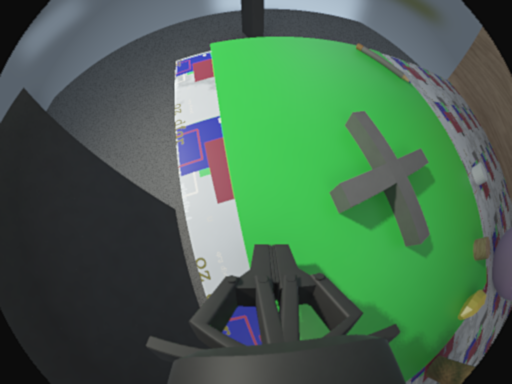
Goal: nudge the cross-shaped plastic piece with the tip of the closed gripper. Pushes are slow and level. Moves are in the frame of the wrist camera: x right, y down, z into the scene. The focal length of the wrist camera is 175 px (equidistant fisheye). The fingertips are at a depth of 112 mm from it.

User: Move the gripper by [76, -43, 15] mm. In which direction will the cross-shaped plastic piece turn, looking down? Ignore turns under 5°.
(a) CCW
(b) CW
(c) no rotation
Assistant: c
